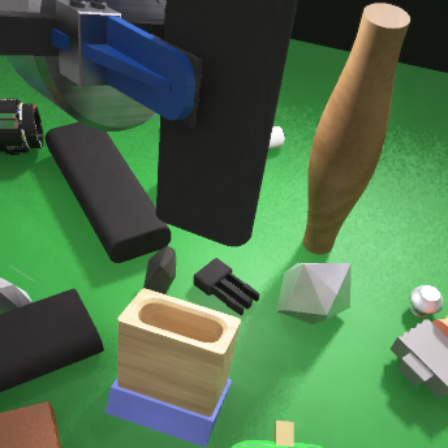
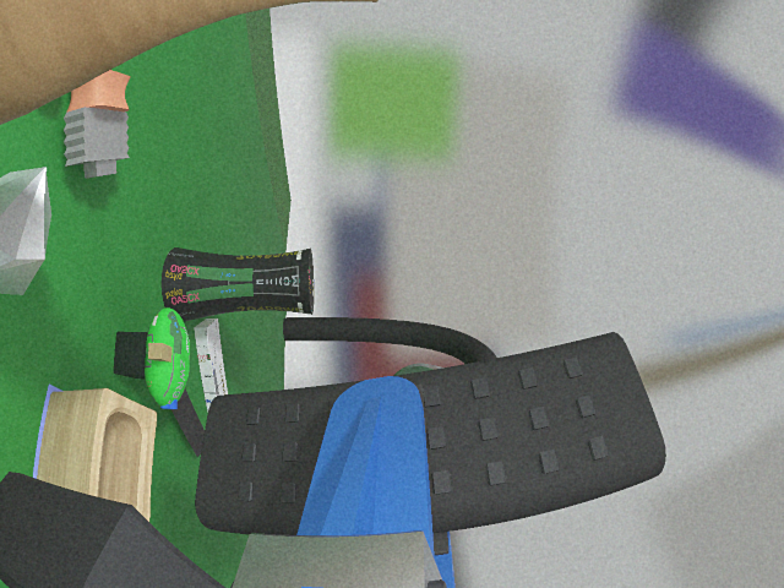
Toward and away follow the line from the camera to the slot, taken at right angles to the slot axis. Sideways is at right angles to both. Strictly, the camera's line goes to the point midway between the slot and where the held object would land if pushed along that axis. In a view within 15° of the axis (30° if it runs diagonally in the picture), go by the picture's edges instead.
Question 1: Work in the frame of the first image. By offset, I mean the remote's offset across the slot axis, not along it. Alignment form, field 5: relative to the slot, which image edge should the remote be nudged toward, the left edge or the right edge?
Left edge

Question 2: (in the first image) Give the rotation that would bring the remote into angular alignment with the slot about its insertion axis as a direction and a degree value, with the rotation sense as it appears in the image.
anticlockwise 8 deg

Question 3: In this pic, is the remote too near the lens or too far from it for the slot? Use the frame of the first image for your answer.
Too far

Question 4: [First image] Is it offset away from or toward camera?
Away

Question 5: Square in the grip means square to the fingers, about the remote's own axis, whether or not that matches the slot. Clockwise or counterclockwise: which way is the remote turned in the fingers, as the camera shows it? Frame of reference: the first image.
counterclockwise

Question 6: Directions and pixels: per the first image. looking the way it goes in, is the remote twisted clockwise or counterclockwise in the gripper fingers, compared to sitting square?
counterclockwise
